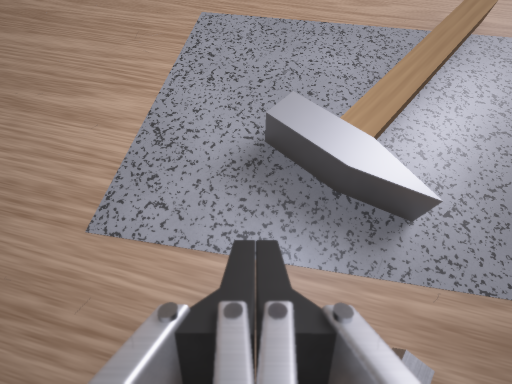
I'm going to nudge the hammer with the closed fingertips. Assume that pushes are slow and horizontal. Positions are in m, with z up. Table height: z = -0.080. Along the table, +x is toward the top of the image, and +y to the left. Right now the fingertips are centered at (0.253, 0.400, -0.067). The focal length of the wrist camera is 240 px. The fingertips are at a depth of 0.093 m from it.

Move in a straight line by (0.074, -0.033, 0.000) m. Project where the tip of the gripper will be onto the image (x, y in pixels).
(316, 126)

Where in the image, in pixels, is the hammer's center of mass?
(346, 134)

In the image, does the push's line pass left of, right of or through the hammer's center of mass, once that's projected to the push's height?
Left of it

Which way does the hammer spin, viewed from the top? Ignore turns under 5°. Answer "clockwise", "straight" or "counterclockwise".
clockwise

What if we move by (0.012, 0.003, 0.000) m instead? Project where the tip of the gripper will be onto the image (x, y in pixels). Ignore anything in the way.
(247, 236)

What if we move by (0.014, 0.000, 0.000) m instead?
(255, 232)
